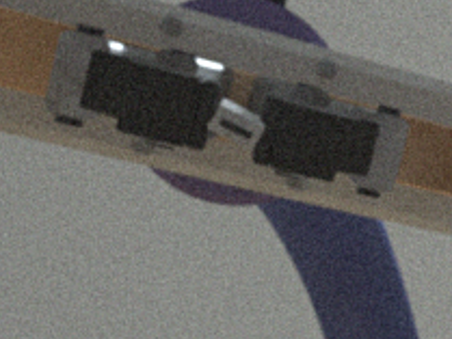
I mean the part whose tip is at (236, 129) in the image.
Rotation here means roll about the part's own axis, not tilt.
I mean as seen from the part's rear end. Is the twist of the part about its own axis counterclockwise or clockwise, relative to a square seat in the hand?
Counterclockwise
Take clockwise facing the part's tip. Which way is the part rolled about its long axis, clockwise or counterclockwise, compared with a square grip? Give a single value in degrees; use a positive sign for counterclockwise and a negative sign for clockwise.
-14
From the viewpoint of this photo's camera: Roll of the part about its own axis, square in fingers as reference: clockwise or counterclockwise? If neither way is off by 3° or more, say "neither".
Clockwise
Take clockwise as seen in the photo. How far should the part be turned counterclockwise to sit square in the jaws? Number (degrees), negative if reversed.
14
